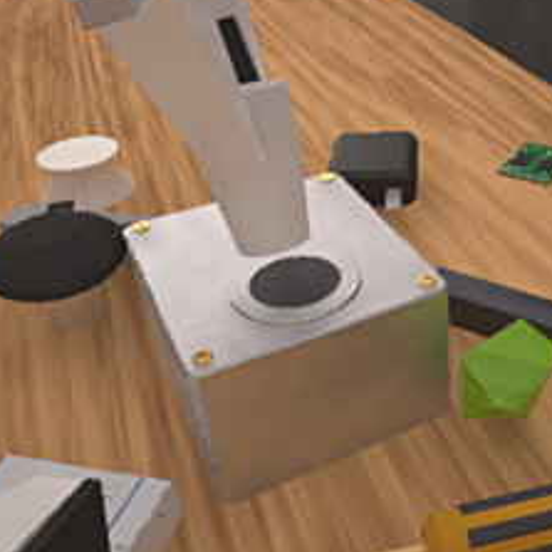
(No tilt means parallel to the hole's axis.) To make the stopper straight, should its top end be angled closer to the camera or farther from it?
It should be angled closer to the camera.

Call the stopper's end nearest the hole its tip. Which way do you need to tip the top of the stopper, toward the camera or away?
toward

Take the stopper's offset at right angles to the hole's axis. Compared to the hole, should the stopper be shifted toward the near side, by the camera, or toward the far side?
Toward the near side, 5.0 mm.

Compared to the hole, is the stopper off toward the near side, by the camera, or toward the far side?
Toward the far side, 5.0 mm.

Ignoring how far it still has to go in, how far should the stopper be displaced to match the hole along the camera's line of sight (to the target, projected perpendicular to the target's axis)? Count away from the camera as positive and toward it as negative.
-5.0 mm

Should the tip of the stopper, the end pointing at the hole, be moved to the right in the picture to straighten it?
No

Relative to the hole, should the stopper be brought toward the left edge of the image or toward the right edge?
It should be brought toward the right edge.

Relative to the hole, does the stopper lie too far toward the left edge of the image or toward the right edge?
It lies too far toward the left edge.
